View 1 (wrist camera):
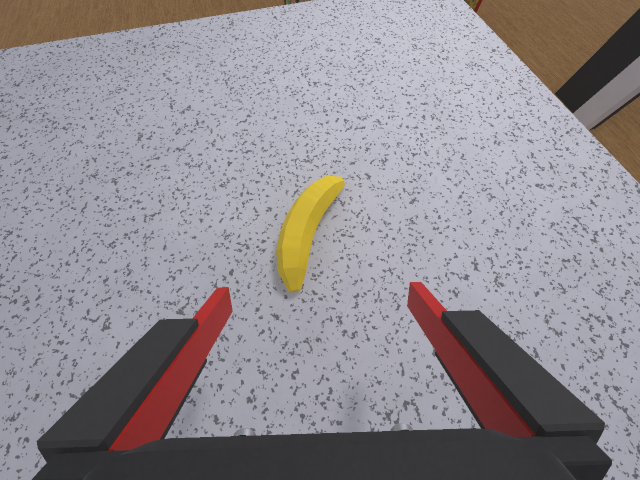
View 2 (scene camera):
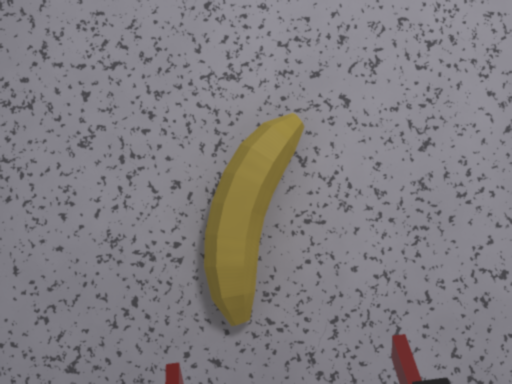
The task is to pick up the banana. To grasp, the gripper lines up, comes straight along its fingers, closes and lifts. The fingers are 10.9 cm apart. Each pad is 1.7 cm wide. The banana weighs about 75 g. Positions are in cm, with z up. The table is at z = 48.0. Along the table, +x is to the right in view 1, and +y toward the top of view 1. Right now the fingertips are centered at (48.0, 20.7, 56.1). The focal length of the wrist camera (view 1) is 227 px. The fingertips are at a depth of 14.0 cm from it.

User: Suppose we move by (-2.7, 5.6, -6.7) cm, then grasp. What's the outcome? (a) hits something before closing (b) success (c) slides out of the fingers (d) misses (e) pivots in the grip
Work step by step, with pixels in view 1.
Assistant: Open fingertips: (237, 249) and (348, 246)
Their height above the table: 1.3 cm
Way in: clear.
The fingers overlap it by 2.1 cm from their tips.
Width at the pads: 3.3 cm
Once gripped, the pads press on it about 10° from head-on.
Weight: about 75 g
Center of mass: (306, 222)
The pads can hold that.
Answer: b

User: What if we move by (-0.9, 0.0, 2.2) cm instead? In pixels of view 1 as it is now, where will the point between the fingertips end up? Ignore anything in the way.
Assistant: (303, 290)

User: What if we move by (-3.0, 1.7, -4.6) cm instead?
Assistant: (284, 282)

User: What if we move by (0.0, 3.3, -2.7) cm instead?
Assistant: (319, 258)

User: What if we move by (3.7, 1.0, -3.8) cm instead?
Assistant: (367, 290)
